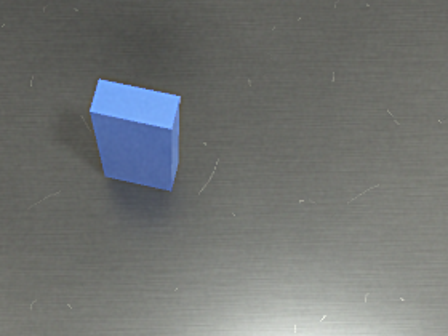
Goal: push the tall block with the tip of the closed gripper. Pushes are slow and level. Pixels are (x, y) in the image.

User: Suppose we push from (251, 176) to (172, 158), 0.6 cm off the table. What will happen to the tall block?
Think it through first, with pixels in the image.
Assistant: In the image, it goes mostly left.
The center of mass is at (138, 140). Projected to the push's height, it's at (141, 166).
The push's line passes above the center of mass.
Pushing left, above the center of mass, turns it counterclockwise.
Answer: It slides, and turns counterclockwise by about 15° (seen from above).
